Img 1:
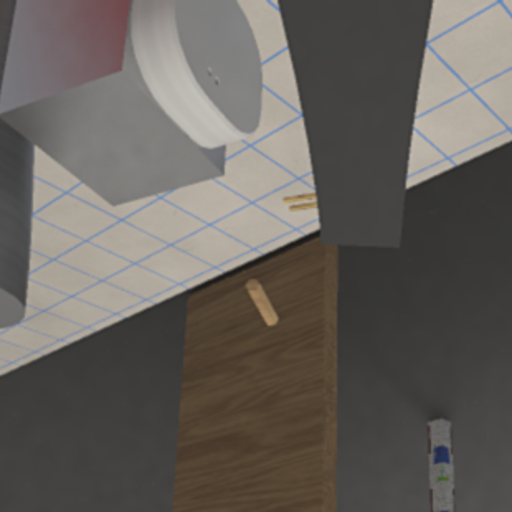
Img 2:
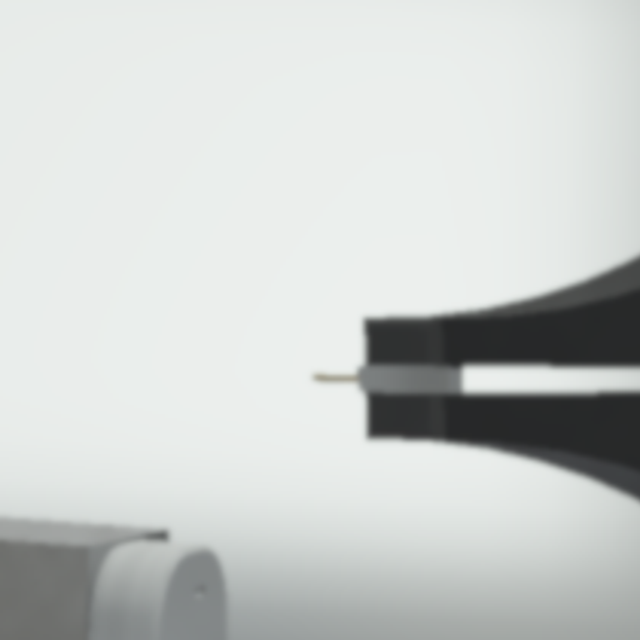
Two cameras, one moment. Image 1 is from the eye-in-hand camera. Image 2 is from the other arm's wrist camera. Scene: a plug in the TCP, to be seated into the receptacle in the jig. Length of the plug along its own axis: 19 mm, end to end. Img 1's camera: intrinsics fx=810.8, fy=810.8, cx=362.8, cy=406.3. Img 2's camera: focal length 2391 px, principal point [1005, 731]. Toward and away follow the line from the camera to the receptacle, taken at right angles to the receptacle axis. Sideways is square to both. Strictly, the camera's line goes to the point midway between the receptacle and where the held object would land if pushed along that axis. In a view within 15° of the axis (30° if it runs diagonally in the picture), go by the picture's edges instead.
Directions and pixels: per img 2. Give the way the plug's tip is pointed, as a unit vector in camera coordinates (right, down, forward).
[-1.00, -0.02, 0.04]

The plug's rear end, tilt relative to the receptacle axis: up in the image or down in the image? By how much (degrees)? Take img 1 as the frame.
Down, 5°

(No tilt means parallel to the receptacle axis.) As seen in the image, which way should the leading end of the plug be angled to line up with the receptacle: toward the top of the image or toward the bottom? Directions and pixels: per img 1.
bottom

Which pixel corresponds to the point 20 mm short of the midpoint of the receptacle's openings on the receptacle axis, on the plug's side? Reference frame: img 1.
[310, 44]

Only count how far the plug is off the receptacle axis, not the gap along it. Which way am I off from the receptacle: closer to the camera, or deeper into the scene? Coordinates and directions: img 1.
Closer to the camera.

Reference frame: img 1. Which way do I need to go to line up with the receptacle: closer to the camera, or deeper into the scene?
Deeper into the scene.

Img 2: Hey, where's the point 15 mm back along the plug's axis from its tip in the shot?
[425, 379]

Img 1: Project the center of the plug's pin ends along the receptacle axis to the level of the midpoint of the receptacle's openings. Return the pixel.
[210, 224]

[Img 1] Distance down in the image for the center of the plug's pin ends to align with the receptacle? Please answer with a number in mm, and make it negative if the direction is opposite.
-24

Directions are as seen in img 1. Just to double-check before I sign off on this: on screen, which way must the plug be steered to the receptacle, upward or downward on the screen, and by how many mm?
Upward, 24 mm

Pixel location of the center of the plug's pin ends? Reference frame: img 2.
[316, 377]

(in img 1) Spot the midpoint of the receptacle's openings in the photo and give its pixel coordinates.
[213, 76]

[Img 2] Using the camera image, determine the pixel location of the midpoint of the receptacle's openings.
[201, 591]

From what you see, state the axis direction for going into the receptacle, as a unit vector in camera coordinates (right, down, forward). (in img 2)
[-1.00, -0.07, -0.03]

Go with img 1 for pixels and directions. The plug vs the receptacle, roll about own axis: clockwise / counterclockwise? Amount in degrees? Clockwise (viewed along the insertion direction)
Can't tell exactly from this view: somewhere between 7° clockwise and 28° counterclockwise. A closer look or another angle would help.

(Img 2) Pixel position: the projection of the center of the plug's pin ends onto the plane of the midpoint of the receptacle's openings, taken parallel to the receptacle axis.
[202, 368]

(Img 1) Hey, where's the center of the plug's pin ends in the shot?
[287, 204]

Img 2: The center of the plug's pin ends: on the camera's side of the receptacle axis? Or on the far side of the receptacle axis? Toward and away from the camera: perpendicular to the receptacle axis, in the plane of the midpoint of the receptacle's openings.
Camera's side

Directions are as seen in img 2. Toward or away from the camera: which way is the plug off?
Toward the camera
